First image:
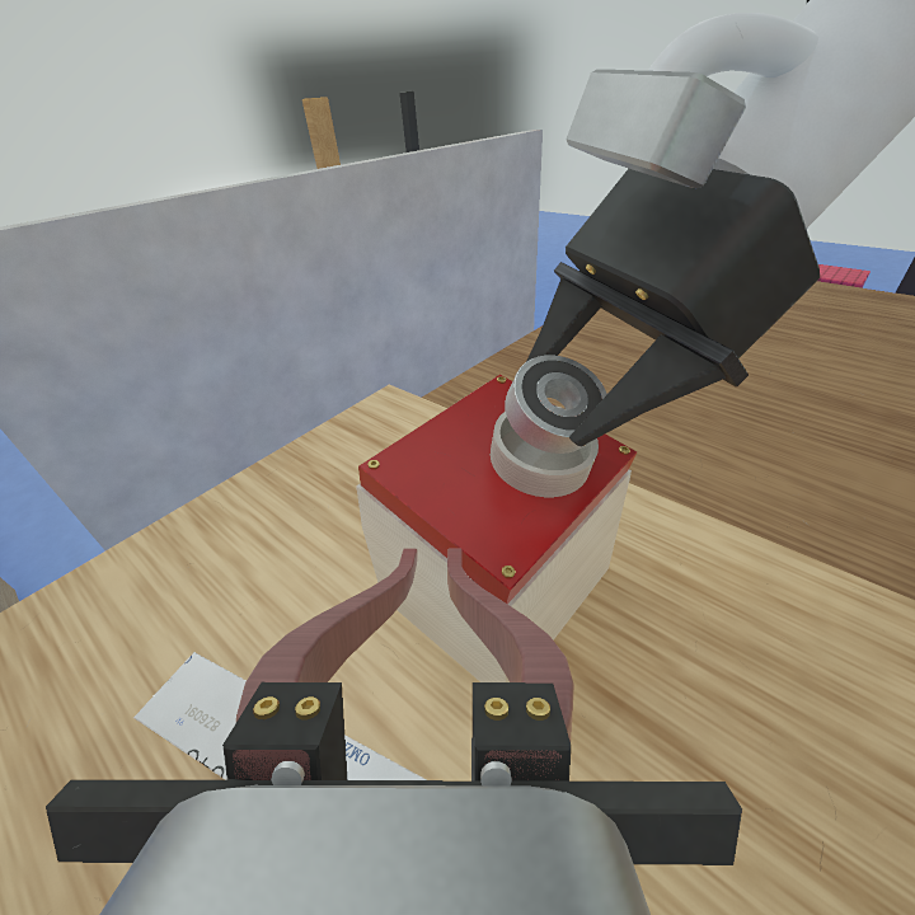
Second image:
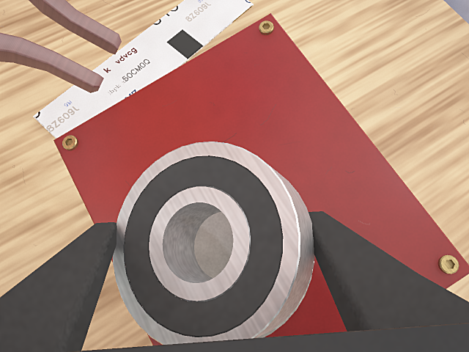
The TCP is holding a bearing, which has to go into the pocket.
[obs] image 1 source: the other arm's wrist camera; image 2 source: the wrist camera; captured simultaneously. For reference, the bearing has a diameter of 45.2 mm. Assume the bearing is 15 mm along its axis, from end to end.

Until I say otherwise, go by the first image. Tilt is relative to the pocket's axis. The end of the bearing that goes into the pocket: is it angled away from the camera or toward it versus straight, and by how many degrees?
Away from the camera, 12°
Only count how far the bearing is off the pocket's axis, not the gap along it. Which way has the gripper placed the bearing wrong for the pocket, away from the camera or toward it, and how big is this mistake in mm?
Away from the camera, 2 mm.
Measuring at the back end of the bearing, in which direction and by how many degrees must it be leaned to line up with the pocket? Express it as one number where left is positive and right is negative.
+12°
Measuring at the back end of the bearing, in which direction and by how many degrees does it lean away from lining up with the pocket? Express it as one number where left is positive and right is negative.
-12°
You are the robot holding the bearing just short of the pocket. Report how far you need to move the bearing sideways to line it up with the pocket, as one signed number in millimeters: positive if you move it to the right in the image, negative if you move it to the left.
+1 mm
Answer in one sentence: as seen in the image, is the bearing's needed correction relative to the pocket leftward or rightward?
Its needed correction is rightward.
